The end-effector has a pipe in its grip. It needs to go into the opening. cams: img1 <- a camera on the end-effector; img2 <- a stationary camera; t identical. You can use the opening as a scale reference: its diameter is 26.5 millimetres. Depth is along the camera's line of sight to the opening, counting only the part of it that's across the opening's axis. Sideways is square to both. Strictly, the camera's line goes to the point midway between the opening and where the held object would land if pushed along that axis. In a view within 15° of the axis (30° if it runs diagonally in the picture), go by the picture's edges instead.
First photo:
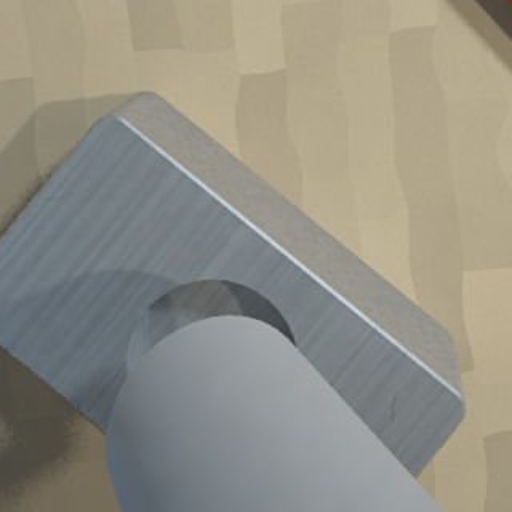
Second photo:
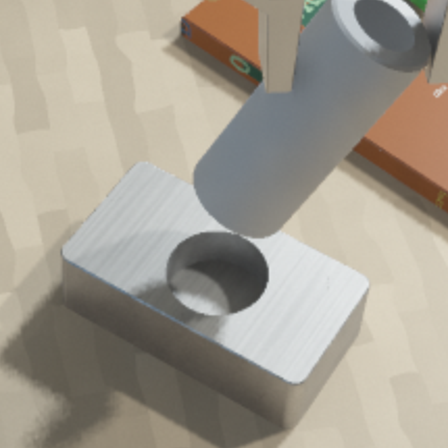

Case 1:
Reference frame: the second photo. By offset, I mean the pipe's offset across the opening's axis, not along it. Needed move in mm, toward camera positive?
5.8 mm
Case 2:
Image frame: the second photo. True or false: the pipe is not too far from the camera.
False
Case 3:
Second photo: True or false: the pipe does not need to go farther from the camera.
True
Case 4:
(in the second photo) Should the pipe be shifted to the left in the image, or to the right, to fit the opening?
It should be shifted to the left.
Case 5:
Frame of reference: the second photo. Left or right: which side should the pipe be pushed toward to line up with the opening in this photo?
left
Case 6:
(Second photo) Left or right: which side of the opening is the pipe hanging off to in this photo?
right
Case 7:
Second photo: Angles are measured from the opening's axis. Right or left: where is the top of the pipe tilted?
right
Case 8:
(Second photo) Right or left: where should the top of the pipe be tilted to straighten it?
left
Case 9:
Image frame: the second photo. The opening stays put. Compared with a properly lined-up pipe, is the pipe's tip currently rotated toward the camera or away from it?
The tip is rotated 6° toward the camera.
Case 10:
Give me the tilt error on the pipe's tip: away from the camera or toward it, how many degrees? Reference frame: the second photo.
Toward the camera, 6°
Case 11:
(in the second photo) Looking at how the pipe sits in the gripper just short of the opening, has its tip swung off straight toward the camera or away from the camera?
Its tip has swung 6° toward the camera.
